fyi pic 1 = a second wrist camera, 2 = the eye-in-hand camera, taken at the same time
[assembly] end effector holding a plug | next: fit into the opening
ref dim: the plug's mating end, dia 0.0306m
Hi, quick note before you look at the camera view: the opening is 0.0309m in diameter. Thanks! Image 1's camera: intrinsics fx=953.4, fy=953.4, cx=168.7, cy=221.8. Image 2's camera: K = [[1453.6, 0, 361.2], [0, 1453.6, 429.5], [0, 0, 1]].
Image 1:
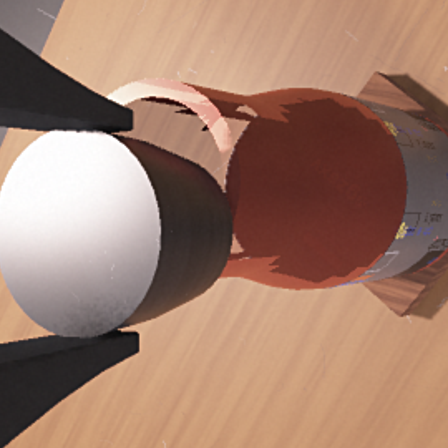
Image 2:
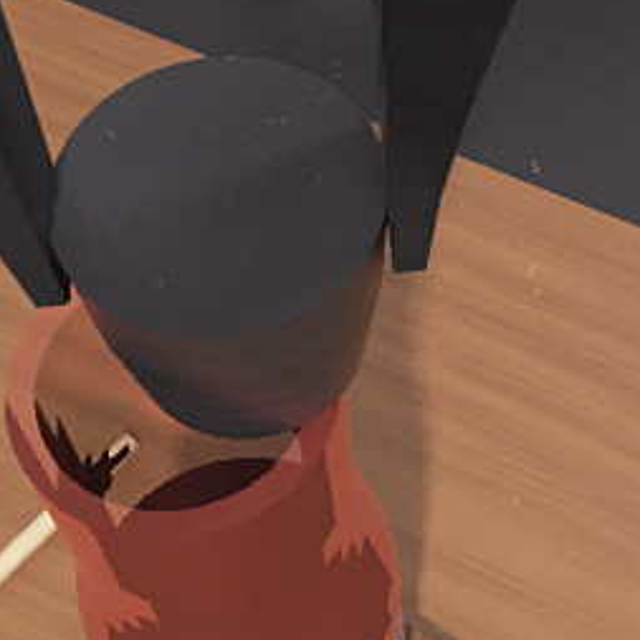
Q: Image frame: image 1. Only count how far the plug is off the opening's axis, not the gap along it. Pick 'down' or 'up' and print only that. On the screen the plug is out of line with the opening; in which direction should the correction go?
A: up
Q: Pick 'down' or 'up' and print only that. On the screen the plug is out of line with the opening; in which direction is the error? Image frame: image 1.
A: down
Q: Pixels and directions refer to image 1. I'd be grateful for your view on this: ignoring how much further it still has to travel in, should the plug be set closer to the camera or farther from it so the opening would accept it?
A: farther
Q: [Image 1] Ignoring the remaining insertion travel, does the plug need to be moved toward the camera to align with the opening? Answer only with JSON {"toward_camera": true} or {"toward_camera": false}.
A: {"toward_camera": false}
